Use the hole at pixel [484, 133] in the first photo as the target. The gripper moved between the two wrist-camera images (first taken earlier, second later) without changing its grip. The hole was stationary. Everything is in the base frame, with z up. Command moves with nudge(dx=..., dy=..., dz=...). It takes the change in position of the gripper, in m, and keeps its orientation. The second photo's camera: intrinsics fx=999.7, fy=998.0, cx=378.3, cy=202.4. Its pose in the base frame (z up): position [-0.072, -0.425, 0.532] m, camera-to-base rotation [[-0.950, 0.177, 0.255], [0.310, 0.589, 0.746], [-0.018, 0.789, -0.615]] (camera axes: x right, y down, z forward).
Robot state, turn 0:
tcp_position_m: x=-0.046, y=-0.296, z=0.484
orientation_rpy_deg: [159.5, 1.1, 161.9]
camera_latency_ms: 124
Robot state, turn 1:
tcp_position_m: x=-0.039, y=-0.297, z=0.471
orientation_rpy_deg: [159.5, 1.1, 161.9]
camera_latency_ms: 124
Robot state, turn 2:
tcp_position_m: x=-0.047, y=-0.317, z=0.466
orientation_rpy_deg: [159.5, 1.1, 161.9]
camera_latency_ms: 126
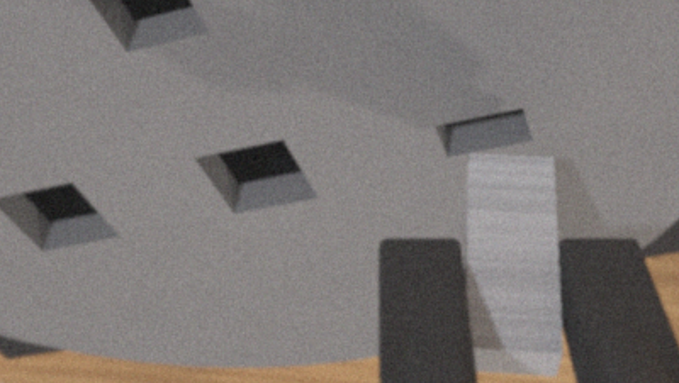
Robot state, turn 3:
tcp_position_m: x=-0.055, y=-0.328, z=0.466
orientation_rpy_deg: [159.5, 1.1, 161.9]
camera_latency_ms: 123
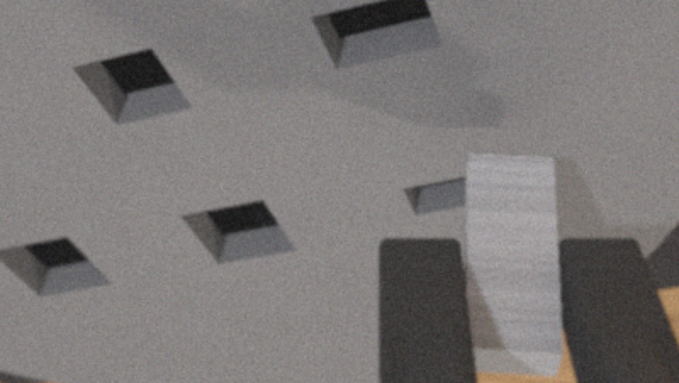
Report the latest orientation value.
[159.5, 1.1, 161.9]

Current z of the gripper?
0.466 m
